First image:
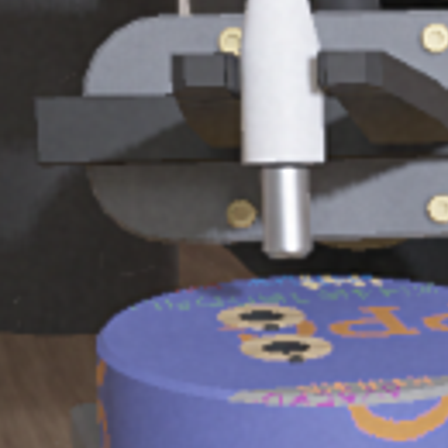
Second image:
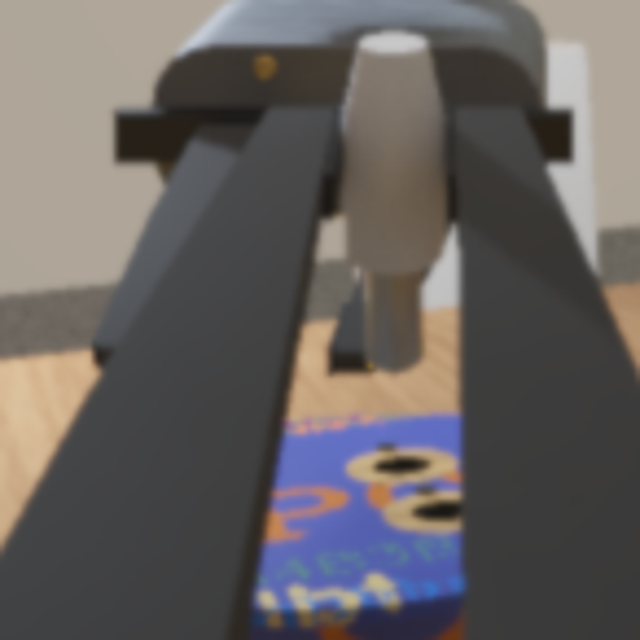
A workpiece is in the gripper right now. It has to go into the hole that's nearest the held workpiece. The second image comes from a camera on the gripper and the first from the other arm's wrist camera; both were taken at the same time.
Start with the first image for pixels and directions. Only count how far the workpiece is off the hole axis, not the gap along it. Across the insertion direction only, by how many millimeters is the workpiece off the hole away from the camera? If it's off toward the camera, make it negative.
+2.8 mm
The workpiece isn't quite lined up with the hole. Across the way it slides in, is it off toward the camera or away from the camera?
away
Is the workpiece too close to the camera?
No.
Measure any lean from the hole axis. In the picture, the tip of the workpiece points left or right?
right
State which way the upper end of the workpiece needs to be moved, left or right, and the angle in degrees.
Right, 2 degrees
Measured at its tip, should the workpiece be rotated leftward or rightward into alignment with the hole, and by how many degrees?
Leftward, 2°
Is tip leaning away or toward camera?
toward
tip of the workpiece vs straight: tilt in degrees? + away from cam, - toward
-13°
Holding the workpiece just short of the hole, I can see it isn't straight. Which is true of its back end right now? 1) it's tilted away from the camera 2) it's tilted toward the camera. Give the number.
1
